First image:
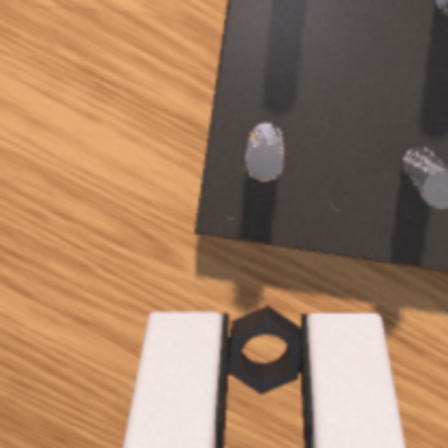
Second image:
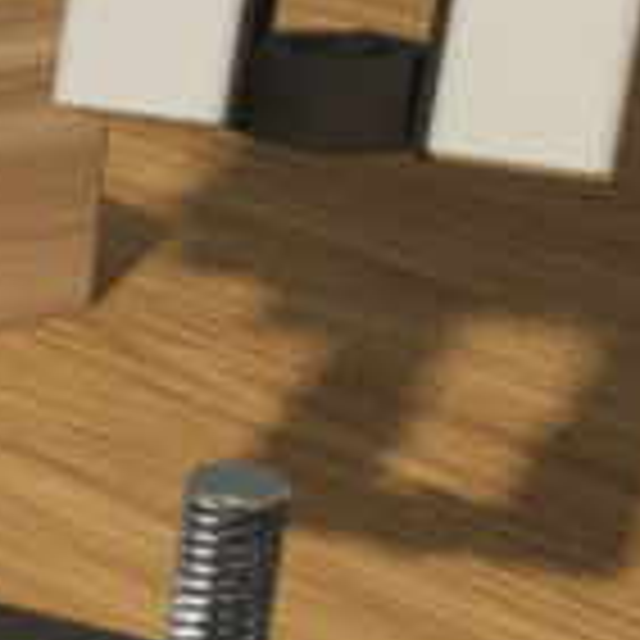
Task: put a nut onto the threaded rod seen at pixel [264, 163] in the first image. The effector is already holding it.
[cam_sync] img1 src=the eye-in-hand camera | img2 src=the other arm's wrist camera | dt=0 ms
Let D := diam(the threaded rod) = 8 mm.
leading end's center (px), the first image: (263, 340)
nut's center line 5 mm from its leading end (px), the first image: (265, 353)
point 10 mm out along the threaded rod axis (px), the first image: (264, 174)
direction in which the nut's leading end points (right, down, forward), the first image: [-0.04, -0.23, 0.97]
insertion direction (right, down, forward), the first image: [0.02, -0.22, 0.98]
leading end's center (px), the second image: (335, 134)
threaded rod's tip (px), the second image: (238, 479)
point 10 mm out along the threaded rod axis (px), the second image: (255, 348)
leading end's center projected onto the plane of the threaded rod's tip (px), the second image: (305, 349)
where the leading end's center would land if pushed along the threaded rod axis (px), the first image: (264, 304)

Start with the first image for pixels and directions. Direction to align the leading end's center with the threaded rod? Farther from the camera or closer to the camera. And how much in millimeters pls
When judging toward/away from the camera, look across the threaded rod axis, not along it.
30.4 mm closer

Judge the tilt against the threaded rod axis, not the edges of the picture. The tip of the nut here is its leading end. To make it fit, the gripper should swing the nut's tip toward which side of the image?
Right
